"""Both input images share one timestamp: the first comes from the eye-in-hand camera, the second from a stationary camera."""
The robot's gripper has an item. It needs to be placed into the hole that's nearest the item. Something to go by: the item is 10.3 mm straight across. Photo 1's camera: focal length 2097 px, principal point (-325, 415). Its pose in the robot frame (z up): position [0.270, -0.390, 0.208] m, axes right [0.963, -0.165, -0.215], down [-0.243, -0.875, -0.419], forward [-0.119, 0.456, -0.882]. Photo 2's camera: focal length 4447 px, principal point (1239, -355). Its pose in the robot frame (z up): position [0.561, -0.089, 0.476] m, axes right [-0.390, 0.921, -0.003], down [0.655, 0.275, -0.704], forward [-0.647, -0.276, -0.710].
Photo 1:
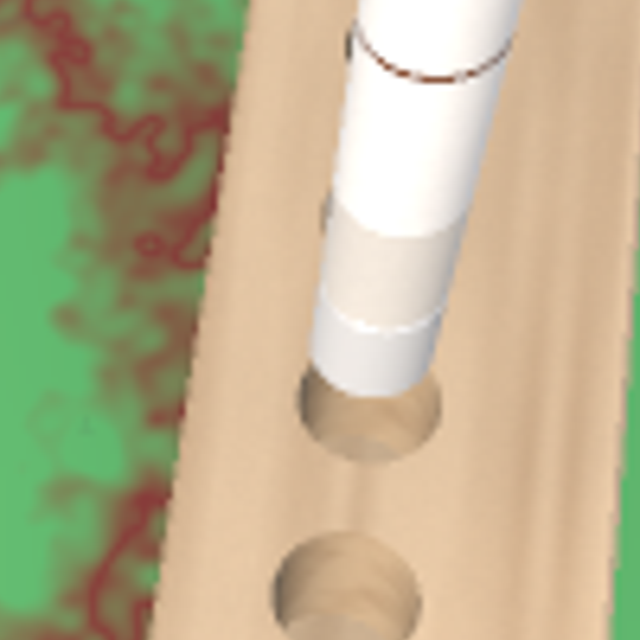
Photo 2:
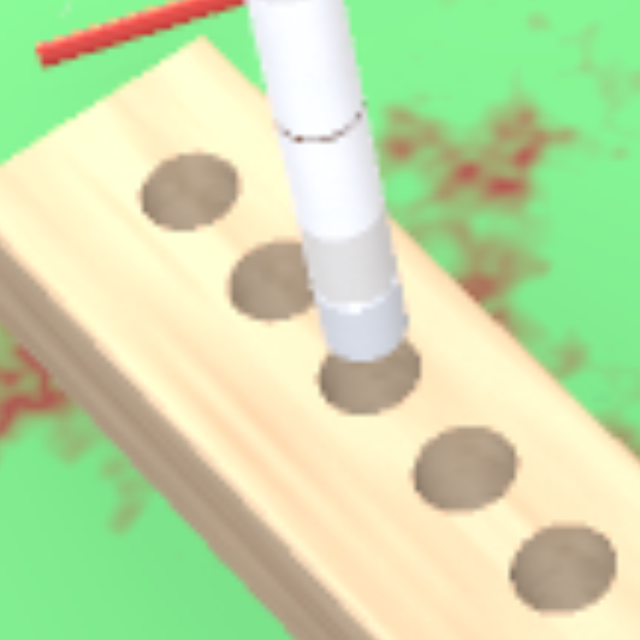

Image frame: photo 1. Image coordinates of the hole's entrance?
(369, 400)
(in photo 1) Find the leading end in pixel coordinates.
(370, 351)
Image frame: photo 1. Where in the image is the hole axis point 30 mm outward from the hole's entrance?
(398, 238)
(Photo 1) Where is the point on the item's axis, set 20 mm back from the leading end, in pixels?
(394, 227)
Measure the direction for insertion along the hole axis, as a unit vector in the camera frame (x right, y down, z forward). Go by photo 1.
[0.22, 0.42, 0.88]
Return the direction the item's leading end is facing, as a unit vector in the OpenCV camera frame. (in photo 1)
[0.19, 0.47, 0.86]
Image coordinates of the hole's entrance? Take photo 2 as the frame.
(370, 373)
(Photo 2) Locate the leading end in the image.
(366, 329)
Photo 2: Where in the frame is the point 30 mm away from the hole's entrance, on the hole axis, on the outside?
(333, 223)
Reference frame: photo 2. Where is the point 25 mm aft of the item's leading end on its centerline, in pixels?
(340, 211)
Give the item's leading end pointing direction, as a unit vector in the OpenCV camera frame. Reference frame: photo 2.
[-0.03, 0.67, 0.74]
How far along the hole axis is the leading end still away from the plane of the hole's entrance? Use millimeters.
8.9 mm
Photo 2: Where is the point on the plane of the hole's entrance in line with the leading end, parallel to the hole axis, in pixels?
(376, 372)
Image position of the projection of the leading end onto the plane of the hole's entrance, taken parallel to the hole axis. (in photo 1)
(363, 394)
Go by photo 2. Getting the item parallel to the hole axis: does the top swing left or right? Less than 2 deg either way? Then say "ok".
ok
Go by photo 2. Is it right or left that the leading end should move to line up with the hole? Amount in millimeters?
0.8 mm left
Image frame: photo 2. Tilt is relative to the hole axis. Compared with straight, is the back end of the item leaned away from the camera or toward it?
Toward the camera
